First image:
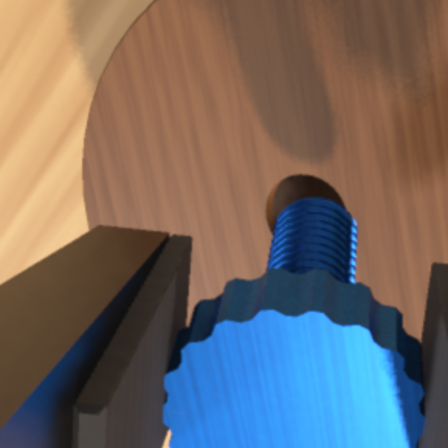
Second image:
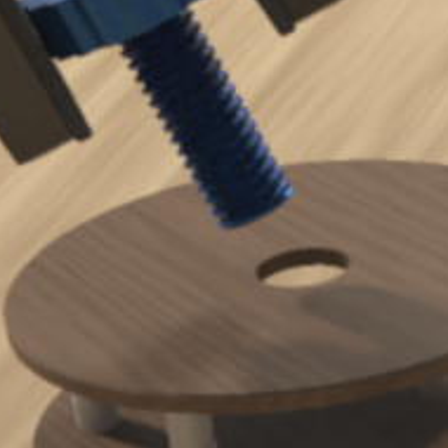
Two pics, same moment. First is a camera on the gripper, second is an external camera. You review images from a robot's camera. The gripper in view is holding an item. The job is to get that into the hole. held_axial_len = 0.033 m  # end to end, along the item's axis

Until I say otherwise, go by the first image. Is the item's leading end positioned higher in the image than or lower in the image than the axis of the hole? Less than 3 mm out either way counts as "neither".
neither
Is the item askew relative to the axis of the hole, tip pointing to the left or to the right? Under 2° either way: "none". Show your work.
Tip at [315, 232]
30 mm back along its center line: [295, 400]
If it were straight, that would be at [197, 338]
The difference has a component of 88.8 px to the right
At about 10.21 px/mm, that's 88.8 / 10.21 = 8.7 mm
Its back end leans asin(8.7 / 30) = 17° that way, so its tip points to the left
Final answer: Left
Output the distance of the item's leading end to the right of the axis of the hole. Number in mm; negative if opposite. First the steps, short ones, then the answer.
Tip at [315, 232], hole at [306, 216]
Gap along the axis ≈ 9.2 mm
Pushed straight in, it lands at [341, 208]
Its miss has a component of 36.0 px to the right
Scale that way ≈ 7.55 px/mm
Offset = 36.0 / 7.55 = 4.8 mm
Final answer: 4.8
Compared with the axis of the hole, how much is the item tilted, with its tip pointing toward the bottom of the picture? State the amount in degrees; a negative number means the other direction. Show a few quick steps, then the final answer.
Tip at [315, 232]
30 mm back along its center line: [295, 400]
If it were straight, that would be at [197, 338]
The difference has a component of 55.4 px toward the bottom of the picture
At about 9.87 px/mm, that's 55.4 / 9.87 = 5.6 mm
Its back end leans asin(5.6 / 30) = 11° that way, so its tip points toward the top of the picture
Final answer: -11
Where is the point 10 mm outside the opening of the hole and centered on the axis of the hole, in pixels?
[275, 242]
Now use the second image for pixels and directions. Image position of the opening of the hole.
[302, 266]
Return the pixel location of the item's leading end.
[256, 209]
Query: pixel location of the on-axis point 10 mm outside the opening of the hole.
[290, 189]
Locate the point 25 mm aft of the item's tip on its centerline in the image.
[148, 18]
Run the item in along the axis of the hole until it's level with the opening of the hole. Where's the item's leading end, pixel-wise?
[268, 281]
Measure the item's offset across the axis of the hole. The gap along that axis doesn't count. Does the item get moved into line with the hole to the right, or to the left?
right
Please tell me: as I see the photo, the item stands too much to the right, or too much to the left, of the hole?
Too much to the left
